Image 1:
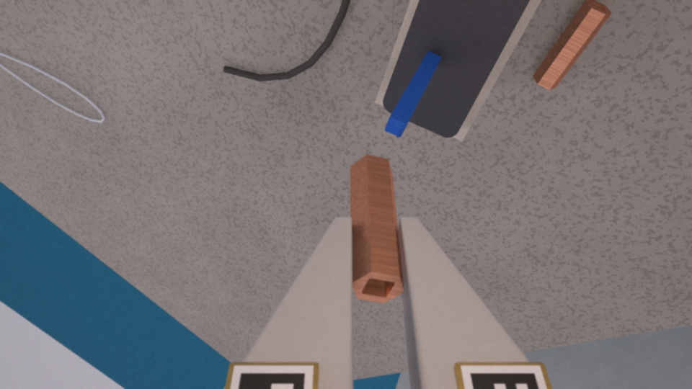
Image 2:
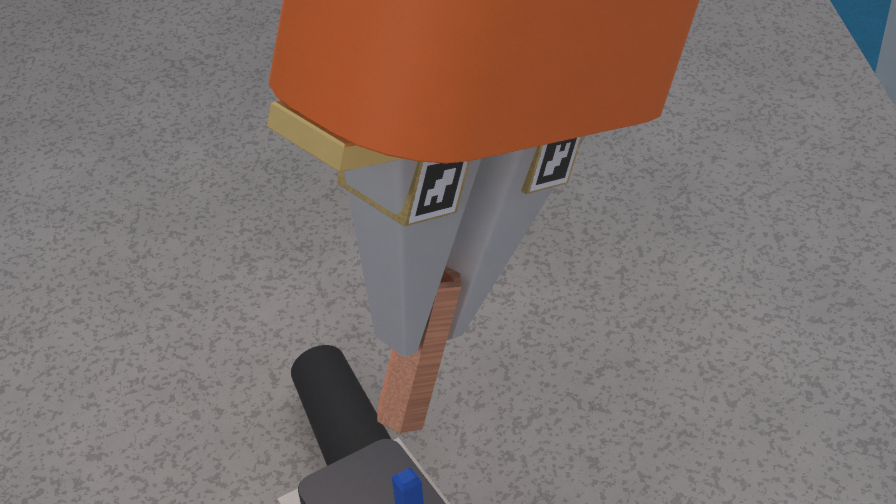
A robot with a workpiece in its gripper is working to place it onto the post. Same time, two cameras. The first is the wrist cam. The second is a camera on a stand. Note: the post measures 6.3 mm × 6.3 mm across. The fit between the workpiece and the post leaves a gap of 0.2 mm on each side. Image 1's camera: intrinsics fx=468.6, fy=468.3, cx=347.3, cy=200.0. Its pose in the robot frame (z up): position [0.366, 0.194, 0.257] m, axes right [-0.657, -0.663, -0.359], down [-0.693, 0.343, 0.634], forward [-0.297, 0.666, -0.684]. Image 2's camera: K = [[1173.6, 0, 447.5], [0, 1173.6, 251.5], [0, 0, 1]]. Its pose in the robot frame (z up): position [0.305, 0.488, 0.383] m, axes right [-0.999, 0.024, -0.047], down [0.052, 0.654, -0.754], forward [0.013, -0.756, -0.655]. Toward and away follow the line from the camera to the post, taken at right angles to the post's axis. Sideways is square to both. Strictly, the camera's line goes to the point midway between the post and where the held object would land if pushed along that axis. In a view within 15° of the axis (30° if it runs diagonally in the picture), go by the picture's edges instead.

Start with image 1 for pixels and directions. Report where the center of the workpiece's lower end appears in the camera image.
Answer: (371, 170)

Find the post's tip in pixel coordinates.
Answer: (394, 129)

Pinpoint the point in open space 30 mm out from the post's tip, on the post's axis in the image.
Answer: (365, 181)

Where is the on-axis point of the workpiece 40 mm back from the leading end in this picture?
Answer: (377, 275)

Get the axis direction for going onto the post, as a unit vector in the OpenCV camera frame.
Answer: [0.36, -0.63, 0.68]

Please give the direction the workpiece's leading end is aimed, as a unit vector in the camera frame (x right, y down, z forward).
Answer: [0.00, -0.71, 0.71]

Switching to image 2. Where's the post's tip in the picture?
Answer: (406, 476)

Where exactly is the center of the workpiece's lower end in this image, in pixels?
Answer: (399, 418)

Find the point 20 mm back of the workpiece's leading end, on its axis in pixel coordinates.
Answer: (416, 355)

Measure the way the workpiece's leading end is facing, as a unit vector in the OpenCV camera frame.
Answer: [-0.23, 0.87, 0.44]

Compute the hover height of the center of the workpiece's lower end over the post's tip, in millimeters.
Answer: 24 mm

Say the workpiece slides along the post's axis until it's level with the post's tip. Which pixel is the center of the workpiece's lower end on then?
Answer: (406, 476)

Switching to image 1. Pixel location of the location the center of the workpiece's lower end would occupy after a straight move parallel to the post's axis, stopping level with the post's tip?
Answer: (394, 129)

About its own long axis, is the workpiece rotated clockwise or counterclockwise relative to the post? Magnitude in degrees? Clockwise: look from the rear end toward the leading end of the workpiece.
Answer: Clockwise, 2°

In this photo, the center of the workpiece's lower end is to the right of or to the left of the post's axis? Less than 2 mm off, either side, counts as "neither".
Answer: neither

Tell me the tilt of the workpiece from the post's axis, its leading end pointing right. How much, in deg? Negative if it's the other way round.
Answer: -20
